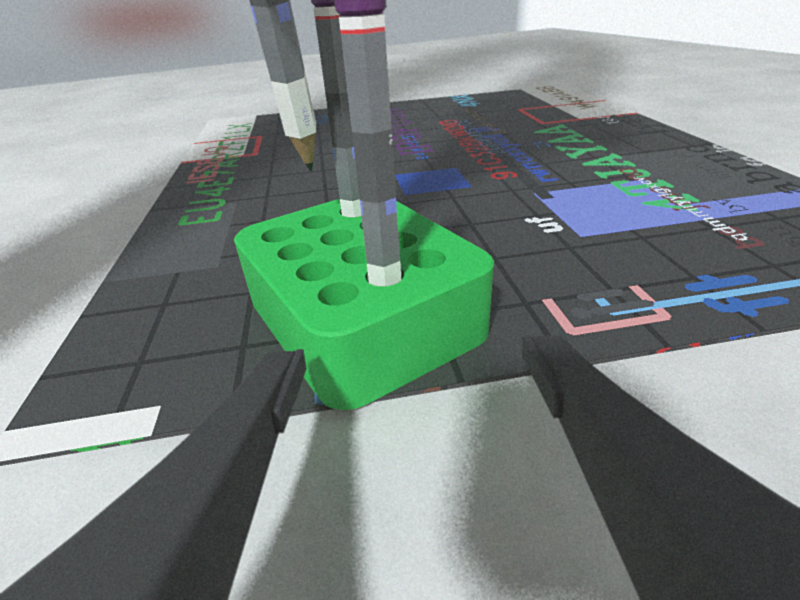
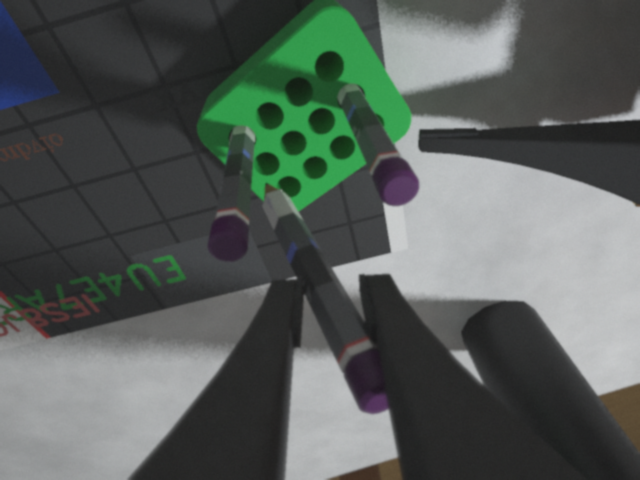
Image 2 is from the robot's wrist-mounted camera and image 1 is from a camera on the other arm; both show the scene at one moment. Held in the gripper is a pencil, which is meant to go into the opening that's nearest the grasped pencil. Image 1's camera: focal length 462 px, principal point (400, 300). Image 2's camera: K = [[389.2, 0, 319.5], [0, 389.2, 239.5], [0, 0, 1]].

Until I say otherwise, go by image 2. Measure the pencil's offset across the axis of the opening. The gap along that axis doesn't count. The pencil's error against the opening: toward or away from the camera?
Toward
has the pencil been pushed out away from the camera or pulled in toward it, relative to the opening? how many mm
pulled in toward the camera, 0.6 mm
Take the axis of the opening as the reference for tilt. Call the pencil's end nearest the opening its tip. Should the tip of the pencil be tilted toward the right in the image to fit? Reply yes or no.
yes
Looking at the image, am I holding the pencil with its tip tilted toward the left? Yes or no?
Yes
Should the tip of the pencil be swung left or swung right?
It should be swung right.
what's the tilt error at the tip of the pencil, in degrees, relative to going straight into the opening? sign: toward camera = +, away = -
-2°
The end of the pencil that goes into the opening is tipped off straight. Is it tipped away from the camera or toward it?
away
